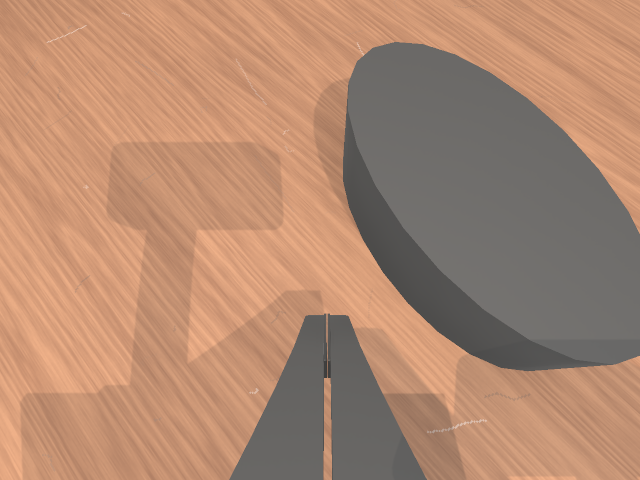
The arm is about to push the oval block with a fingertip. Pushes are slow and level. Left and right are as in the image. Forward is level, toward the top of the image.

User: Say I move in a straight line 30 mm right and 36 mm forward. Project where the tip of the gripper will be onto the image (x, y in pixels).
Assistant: [423, 202]

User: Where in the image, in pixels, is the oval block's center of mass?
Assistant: [462, 209]

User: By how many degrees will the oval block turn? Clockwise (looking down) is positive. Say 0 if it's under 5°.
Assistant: 12

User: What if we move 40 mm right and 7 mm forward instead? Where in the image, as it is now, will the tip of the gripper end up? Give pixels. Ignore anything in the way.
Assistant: [470, 297]

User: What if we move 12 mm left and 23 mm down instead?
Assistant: [291, 332]

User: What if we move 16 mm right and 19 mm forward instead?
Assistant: [381, 256]
